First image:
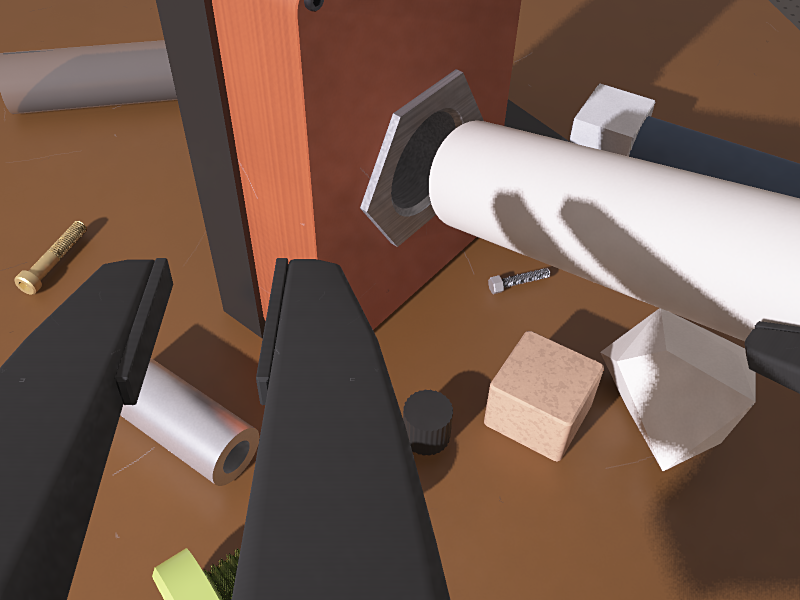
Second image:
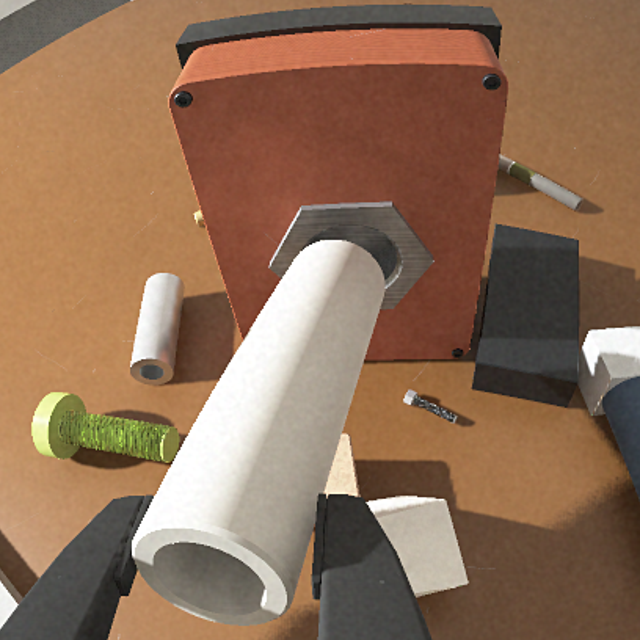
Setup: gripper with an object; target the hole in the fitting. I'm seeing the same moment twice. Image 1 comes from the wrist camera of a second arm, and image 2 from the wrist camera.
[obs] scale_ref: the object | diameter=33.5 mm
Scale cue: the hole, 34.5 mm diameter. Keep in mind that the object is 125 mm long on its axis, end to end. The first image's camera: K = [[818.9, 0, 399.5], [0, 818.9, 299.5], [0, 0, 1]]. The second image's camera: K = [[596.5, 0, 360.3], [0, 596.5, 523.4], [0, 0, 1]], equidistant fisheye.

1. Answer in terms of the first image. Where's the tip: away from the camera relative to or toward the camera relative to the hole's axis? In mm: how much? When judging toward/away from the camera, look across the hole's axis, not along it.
Toward, 9 mm

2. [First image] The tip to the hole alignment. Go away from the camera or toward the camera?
Away

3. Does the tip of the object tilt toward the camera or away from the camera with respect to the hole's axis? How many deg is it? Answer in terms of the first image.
Away, 20°

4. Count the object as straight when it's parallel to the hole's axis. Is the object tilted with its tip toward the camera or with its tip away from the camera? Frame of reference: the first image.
It's tilted 20° with its tip away from the camera.

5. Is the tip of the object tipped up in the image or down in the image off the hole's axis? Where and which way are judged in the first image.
Down

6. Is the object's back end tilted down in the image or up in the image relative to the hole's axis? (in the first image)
Up

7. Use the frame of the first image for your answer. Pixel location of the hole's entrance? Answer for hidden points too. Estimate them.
(428, 163)

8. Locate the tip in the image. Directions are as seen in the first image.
(470, 175)

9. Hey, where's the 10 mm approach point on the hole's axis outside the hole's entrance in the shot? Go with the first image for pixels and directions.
(453, 176)

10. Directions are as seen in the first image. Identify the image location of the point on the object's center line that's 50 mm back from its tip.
(599, 216)

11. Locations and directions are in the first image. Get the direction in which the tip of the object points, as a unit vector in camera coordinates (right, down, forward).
[-0.62, -0.33, 0.71]

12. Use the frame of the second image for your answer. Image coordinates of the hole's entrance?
(351, 263)

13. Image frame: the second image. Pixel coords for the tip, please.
(336, 283)

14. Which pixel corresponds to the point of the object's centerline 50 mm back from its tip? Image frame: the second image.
(300, 361)

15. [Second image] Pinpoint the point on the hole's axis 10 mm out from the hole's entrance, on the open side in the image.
(350, 281)

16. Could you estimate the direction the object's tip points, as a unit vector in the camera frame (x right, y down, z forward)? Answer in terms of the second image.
[0.17, -0.75, 0.64]

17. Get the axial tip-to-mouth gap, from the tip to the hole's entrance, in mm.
19 mm

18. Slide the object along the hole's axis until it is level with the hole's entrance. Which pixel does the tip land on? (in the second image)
(337, 247)

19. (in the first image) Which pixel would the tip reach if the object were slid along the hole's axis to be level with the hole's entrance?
(421, 149)

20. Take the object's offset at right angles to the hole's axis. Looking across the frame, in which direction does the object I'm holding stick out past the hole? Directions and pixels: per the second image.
To the left.
